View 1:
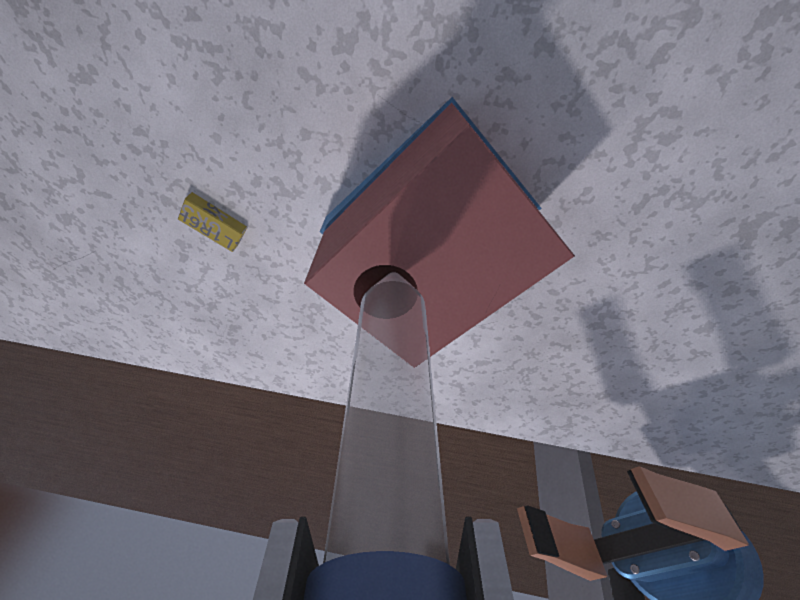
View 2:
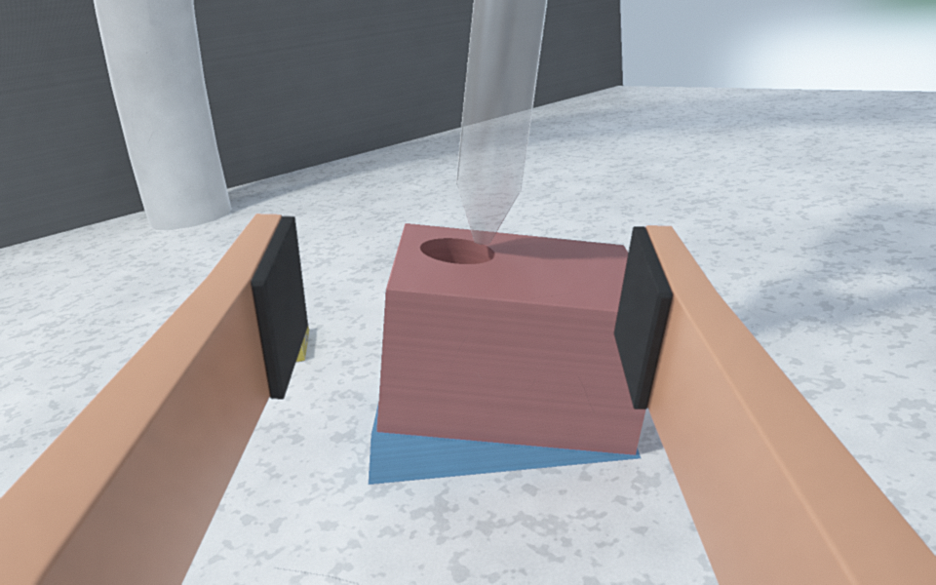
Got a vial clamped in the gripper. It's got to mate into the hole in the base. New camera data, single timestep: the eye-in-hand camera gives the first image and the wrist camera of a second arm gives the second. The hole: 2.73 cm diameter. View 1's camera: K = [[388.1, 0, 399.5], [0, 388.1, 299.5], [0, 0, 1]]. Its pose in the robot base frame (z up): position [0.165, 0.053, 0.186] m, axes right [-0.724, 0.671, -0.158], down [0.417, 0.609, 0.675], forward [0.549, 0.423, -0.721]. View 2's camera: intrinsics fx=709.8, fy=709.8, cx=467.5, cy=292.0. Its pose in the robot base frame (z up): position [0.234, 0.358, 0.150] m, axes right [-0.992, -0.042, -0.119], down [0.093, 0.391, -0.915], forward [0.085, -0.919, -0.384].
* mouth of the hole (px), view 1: (385,293)
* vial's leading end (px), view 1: (393,278)
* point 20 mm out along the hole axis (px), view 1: (384,321)
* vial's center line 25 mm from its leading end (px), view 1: (392,315)
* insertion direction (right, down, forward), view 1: [0.00, -0.56, 0.83]
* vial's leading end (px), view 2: (482,242)
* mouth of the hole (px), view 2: (457,250)
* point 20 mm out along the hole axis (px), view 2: (463,196)
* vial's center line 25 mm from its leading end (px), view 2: (490,174)
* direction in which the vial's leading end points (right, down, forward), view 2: [-0.10, 0.92, 0.39]
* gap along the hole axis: 0.28 cm
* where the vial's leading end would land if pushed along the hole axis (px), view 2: (481,249)
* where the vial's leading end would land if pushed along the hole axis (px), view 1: (393,275)
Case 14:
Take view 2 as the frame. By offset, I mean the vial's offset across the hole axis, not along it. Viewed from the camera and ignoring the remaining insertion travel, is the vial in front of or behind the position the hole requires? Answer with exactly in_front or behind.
behind
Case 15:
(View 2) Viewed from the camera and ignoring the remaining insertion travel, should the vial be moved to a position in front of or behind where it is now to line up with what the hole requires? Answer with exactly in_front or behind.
in_front
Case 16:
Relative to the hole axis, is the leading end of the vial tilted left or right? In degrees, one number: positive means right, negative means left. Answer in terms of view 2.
0
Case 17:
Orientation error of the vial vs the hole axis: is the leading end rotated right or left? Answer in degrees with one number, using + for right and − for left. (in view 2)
0
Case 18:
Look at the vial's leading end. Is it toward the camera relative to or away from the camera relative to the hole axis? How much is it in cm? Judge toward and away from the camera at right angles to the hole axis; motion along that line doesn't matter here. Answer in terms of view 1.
0.89 cm toward
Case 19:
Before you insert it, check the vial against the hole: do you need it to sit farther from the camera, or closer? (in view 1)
Farther
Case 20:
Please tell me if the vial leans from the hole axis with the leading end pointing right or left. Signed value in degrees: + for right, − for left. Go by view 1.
0
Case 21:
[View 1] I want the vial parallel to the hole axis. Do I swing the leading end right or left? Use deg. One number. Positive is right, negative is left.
0
